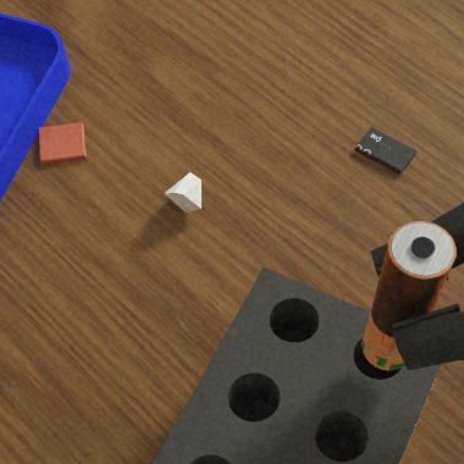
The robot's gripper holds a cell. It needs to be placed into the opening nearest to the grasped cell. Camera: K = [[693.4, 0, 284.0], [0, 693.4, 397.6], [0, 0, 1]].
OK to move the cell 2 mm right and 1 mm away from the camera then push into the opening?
No. That move goes the wrong way. Shift the cell 2 mm left and 1 mm away from the camera. Then push it straight in.
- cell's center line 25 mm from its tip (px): (398, 317)
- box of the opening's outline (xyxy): [353, 333, 404, 379]
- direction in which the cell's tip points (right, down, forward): [-0.01, 0.36, 0.93]
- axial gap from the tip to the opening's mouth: 12 mm
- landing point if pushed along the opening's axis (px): (383, 359)
